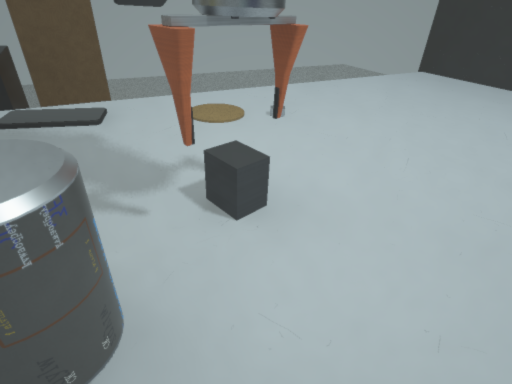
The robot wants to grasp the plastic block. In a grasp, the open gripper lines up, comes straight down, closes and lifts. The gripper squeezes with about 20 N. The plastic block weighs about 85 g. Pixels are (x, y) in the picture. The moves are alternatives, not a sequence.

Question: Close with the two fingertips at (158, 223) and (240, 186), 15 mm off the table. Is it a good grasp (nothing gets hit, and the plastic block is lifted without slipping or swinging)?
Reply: No.

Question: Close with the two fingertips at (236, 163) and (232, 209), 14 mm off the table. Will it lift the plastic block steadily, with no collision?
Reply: Yes.

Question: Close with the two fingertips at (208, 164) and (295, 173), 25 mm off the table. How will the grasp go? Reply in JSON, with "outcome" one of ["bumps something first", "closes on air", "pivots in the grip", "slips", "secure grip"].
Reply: {"outcome": "slips"}

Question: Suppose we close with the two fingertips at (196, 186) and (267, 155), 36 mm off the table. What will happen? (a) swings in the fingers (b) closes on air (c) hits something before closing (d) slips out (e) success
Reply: e

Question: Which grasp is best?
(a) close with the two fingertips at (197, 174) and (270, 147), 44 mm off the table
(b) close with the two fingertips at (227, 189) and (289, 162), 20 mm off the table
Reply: (a)

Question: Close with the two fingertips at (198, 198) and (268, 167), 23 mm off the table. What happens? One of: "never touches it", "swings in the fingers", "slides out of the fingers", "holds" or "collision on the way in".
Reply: holds
